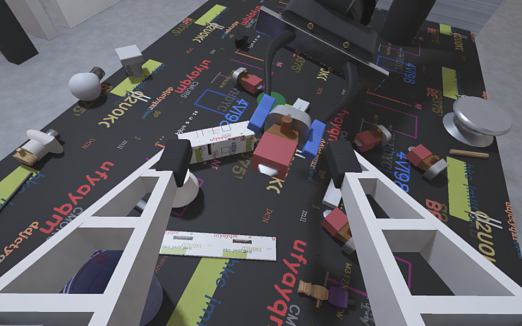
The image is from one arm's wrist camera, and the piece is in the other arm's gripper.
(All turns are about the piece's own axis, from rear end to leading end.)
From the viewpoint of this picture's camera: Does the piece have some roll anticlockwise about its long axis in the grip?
yes
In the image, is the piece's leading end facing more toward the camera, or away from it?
toward
